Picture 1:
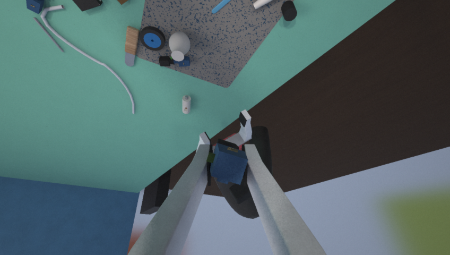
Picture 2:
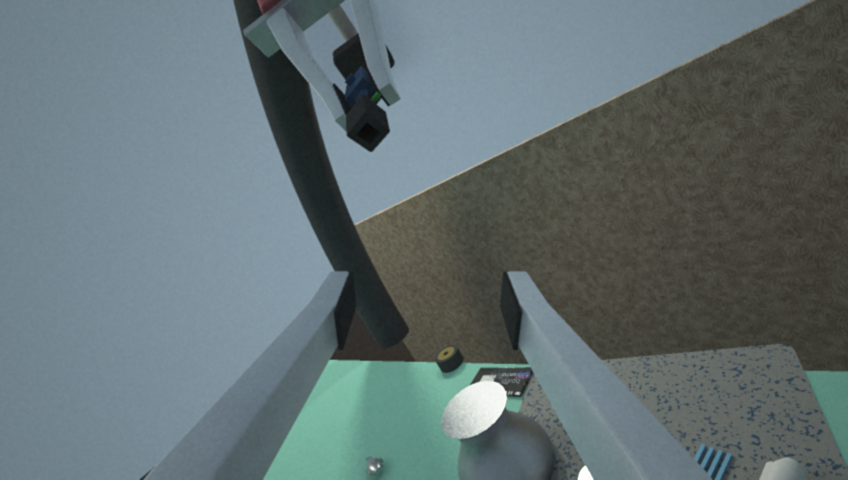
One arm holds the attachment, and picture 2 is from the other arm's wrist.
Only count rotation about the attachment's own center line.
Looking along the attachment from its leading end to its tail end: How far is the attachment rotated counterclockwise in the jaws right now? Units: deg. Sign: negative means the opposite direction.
18
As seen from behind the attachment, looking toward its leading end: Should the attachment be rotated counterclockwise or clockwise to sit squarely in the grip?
counterclockwise
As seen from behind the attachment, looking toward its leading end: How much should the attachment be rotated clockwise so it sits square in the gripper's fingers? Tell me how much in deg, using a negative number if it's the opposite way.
-18
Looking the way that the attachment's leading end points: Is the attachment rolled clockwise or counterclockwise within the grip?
clockwise
